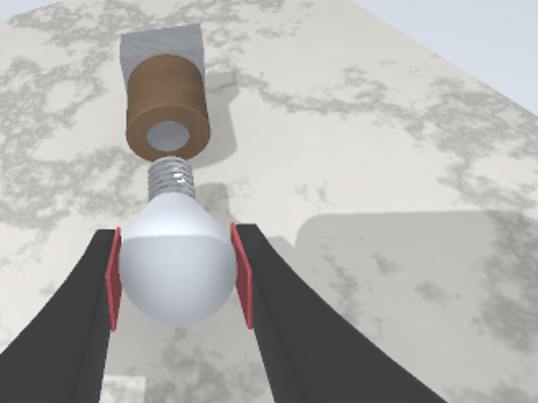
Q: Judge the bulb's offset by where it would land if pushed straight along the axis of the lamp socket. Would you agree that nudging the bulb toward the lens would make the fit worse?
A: Yes
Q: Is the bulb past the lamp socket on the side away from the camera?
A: No
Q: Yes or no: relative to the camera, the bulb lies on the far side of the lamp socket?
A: No
